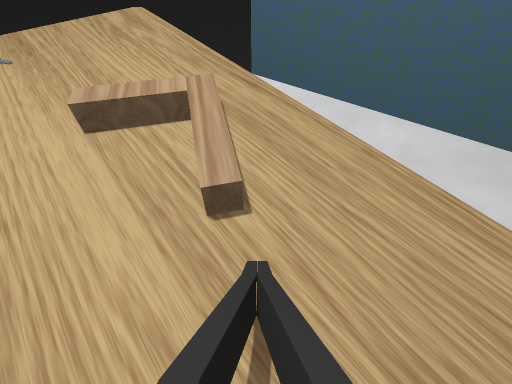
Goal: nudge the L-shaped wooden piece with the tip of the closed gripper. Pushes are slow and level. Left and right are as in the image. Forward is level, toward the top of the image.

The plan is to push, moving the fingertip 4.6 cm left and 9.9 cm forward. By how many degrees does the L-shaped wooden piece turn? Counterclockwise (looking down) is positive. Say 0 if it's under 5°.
0

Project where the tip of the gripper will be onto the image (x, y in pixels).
(196, 155)

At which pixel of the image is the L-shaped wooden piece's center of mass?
(177, 120)

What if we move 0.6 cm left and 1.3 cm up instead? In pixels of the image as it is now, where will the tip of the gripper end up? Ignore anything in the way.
(244, 269)

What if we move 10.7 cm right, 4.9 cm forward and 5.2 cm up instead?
(468, 146)

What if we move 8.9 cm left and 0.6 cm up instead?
(84, 275)

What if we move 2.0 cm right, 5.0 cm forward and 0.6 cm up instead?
(287, 200)

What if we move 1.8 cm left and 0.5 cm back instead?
(223, 289)

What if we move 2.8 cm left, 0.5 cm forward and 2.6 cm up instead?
(199, 248)
